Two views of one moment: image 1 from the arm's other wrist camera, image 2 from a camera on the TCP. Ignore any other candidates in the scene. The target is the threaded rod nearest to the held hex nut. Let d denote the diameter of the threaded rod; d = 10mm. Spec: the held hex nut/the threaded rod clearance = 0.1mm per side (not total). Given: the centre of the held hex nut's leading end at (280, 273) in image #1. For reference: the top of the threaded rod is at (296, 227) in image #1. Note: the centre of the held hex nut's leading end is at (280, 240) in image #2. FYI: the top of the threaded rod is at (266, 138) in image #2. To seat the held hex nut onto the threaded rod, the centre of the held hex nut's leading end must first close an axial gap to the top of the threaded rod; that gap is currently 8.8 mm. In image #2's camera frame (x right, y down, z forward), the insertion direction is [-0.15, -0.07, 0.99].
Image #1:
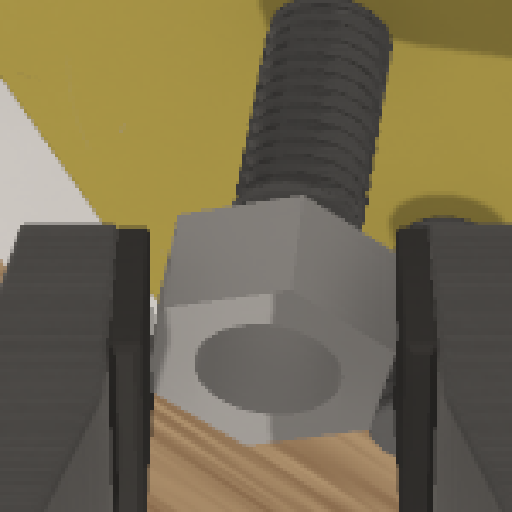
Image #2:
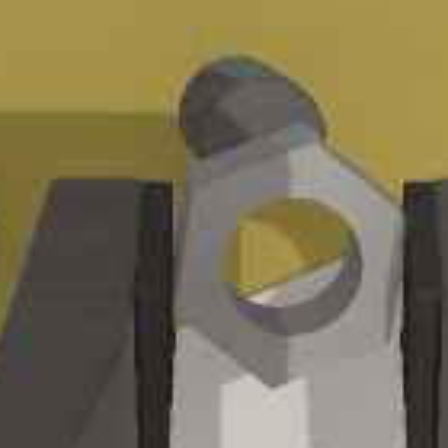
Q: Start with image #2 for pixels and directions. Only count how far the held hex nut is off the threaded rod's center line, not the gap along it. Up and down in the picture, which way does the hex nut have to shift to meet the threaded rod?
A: Up
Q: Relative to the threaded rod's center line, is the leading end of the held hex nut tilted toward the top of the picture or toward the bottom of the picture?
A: up
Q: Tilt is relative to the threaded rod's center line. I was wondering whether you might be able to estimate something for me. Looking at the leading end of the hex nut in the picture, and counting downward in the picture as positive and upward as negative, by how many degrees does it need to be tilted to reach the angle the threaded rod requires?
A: +4°
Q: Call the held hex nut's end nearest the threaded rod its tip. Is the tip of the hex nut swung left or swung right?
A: It's swung right.
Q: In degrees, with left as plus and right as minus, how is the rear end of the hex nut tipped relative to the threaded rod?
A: +2°
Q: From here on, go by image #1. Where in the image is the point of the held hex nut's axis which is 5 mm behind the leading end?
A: (273, 329)
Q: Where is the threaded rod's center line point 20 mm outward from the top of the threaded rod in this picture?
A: (255, 459)
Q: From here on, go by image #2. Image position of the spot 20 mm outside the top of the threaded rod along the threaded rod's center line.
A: (305, 171)
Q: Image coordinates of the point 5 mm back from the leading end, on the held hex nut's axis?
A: (287, 255)
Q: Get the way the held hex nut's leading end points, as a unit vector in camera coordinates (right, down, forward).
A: [-0.11, -0.14, 0.98]
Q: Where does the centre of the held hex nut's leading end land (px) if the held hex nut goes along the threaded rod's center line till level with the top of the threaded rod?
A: (264, 223)
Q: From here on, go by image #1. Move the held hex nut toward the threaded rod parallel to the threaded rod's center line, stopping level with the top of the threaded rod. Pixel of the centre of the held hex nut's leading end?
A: (298, 173)
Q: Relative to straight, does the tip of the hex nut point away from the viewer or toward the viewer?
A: away
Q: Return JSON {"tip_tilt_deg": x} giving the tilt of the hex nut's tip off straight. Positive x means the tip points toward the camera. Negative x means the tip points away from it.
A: {"tip_tilt_deg": -4}
